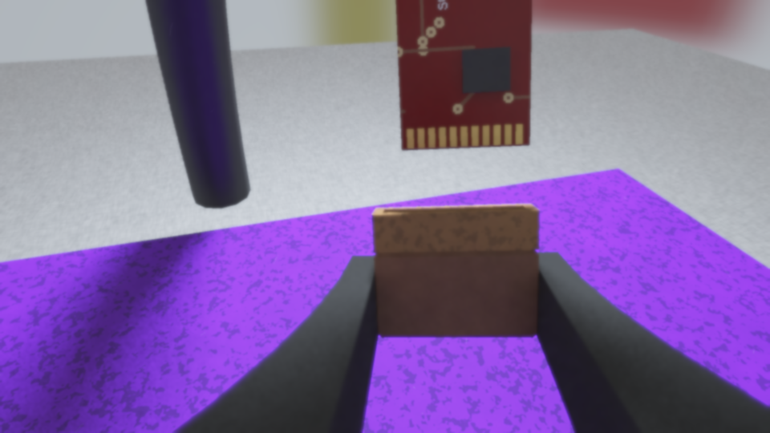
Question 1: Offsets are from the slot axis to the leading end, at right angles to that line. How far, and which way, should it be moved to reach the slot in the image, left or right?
2.2 mm left

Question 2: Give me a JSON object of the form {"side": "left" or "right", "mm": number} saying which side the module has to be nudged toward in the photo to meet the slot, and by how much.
{"side": "left", "mm": 2.2}

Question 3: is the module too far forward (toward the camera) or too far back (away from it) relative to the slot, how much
too far back, 4.9 mm

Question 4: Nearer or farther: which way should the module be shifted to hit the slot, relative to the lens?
Nearer

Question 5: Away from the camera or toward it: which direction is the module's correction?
Toward the camera.
